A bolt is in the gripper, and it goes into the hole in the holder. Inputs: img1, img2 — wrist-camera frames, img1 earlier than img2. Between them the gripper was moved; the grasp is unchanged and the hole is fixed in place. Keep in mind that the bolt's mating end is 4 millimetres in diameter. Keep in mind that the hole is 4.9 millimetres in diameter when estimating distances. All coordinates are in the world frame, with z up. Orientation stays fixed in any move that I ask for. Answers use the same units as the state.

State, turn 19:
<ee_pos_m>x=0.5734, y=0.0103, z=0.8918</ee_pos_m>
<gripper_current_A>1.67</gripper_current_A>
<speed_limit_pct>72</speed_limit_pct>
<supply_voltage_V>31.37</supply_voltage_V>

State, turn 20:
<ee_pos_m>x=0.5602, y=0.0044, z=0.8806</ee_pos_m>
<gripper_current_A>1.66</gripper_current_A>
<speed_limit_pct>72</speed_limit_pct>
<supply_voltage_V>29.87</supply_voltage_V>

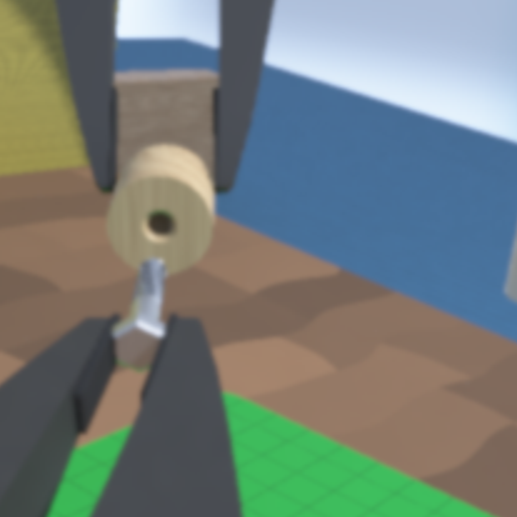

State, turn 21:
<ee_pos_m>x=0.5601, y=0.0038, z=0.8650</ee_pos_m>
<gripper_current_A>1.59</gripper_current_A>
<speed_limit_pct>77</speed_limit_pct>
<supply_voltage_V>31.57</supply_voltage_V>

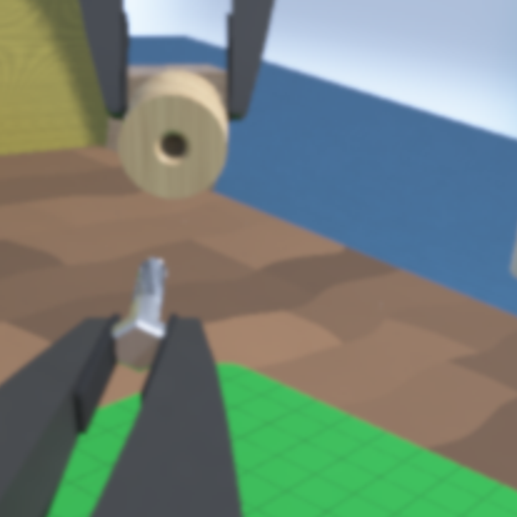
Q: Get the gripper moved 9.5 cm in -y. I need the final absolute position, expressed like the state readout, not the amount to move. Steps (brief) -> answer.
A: Now at x=0.5601, y=0.0038, z=0.8650
Move by x=0.0000, y=-0.0950, z=0.0000
x: 0.5601 + 0.0000 = 0.5601
y: 0.0038 - 0.0950 = -0.0912
z: 0.8650 + 0.0000 = 0.8650
Final answer: x=0.5601, y=-0.0912, z=0.8650
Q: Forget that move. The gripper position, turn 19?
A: x=0.5734, y=0.0103, z=0.8918
